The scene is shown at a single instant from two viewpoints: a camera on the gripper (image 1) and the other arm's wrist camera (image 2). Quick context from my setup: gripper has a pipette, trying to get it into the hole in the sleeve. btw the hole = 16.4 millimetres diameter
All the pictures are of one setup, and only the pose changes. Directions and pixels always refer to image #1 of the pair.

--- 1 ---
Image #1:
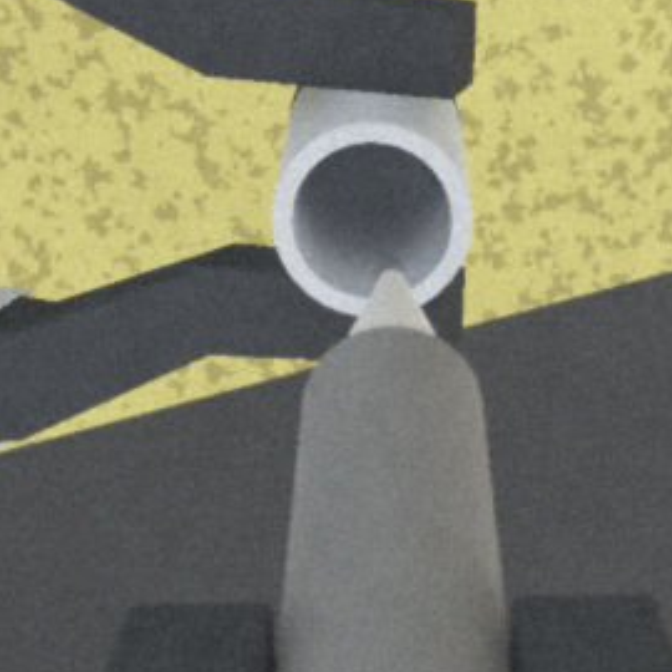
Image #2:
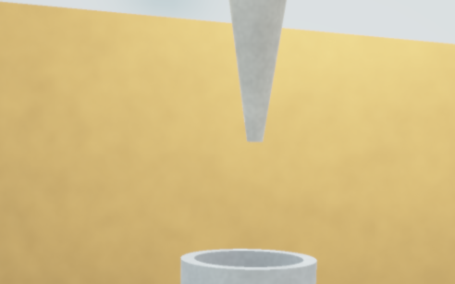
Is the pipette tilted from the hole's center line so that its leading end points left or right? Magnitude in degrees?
0°
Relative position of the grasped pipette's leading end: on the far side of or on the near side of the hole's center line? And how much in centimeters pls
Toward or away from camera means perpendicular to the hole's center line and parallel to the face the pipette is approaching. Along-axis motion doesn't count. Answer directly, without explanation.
far side, 0.06 cm
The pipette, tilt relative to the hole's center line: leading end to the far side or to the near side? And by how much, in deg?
0°

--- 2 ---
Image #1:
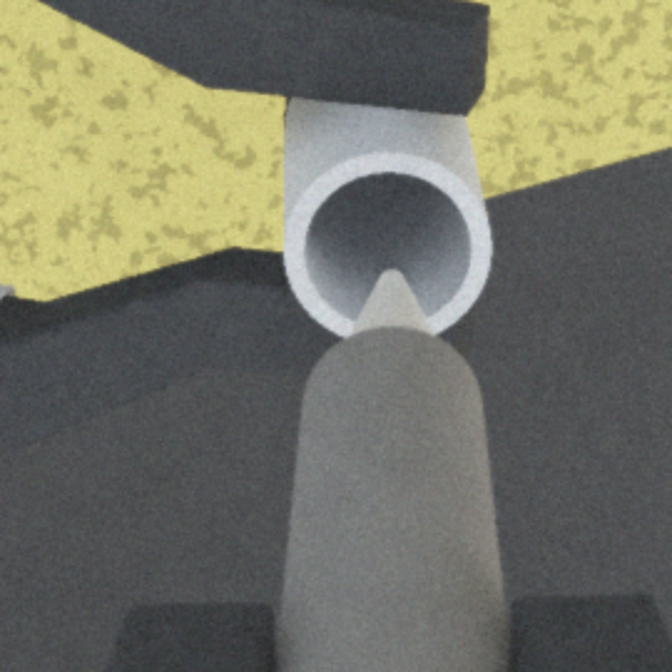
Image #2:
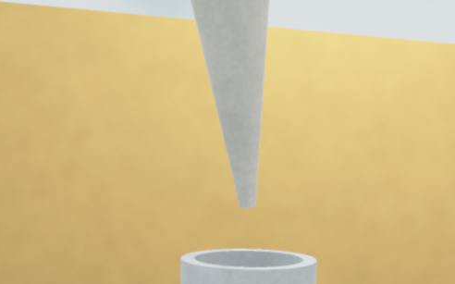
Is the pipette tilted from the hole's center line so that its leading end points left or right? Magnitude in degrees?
right, 2°
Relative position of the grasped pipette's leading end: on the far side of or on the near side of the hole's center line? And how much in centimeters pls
near side, 0.03 cm
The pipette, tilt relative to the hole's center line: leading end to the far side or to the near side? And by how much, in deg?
far side, 6°

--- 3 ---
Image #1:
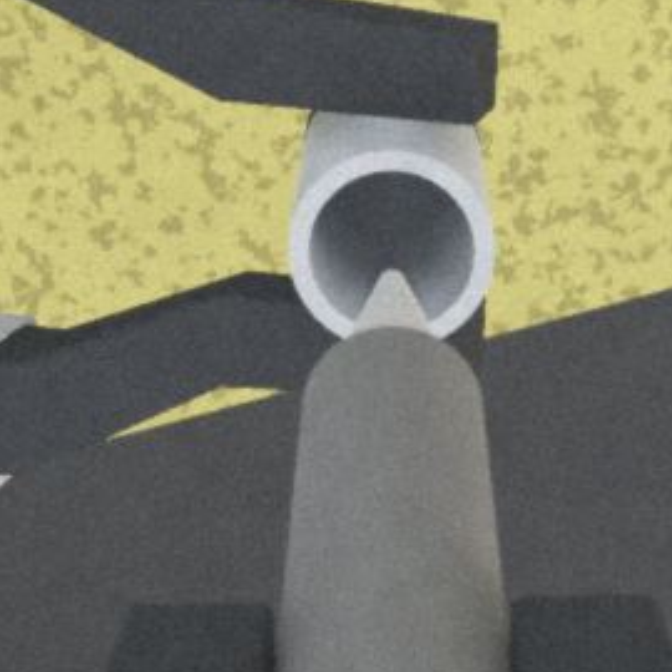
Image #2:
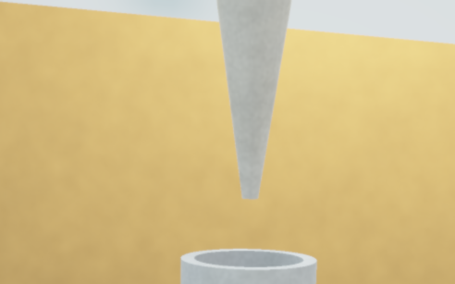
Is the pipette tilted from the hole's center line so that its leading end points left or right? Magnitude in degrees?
0°
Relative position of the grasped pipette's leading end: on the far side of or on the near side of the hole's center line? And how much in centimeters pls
0.00 cm
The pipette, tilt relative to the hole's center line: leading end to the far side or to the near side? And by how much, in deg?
0°

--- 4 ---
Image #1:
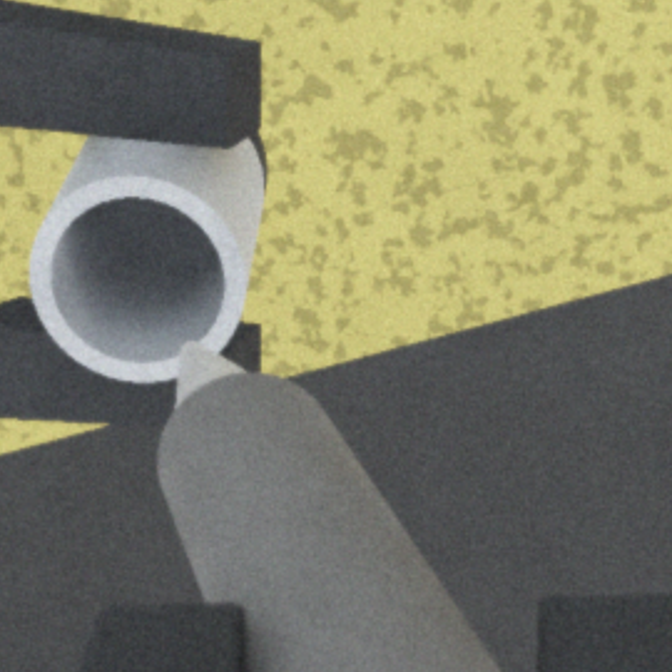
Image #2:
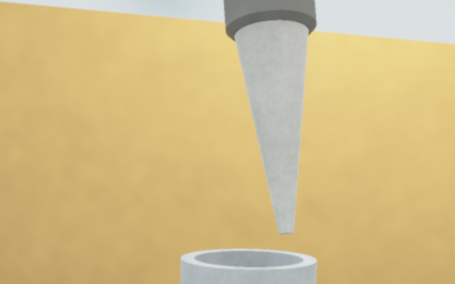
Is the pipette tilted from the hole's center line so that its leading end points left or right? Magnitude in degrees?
left, 11°
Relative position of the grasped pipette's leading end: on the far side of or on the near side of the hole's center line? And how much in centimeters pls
far side, 0.40 cm
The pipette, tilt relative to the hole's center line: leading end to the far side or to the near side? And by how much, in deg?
far side, 9°

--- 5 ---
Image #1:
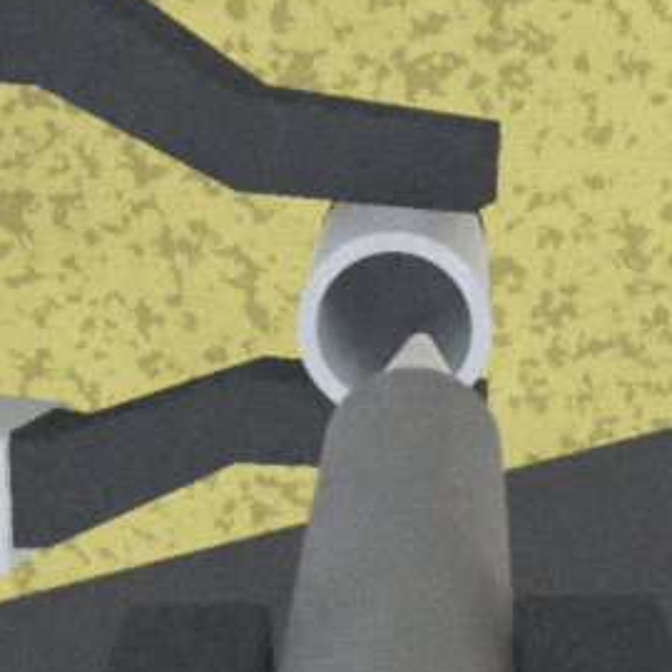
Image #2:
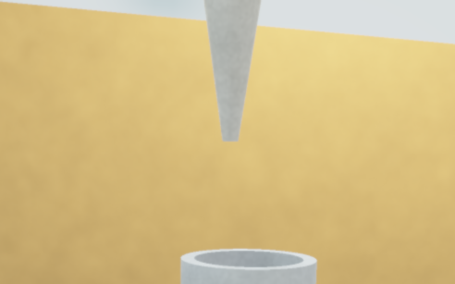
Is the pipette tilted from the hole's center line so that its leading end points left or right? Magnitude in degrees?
0°
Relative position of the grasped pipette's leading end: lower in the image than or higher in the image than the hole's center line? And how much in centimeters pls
higher, 0.30 cm
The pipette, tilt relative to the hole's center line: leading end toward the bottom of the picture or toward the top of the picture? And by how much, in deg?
0°

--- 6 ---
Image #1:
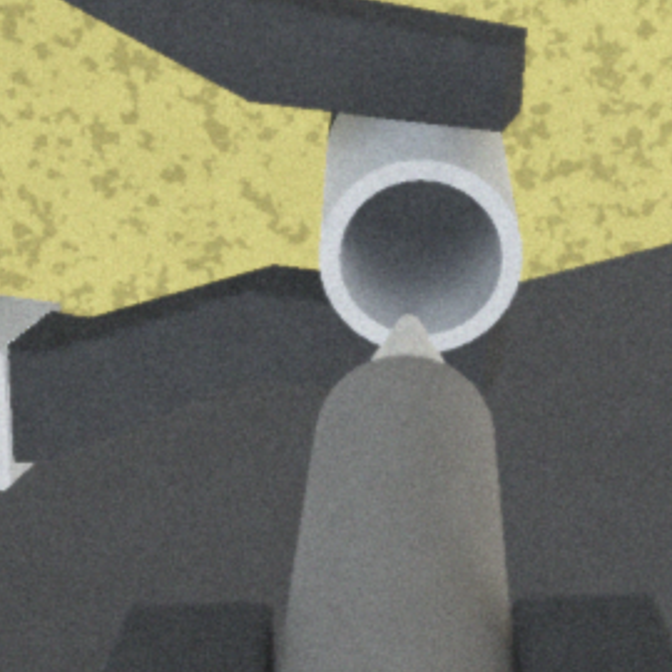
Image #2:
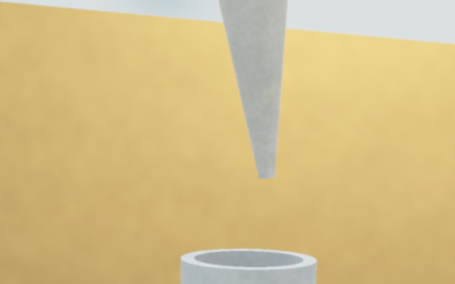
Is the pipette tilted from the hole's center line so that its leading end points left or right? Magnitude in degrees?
right, 1°
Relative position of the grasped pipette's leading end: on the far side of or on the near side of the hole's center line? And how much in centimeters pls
far side, 0.23 cm
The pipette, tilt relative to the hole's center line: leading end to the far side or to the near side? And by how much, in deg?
far side, 6°
